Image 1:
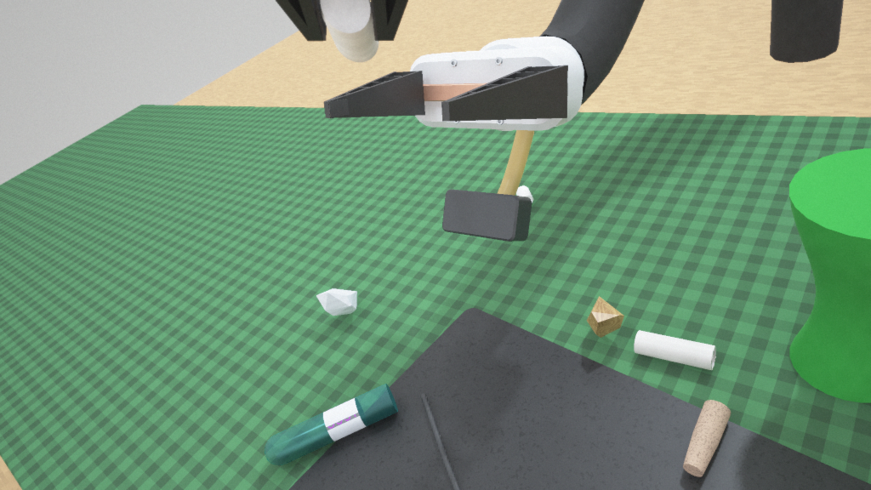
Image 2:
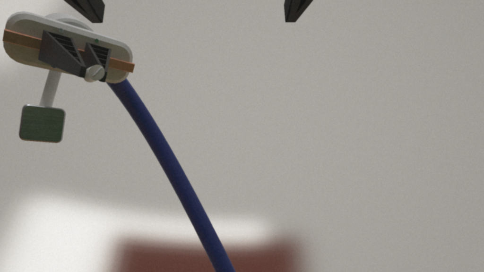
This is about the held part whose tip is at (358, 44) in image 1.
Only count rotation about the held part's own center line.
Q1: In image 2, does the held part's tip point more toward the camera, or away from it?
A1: Toward
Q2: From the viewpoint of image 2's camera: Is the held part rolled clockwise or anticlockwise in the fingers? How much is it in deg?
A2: Clockwise, 31°
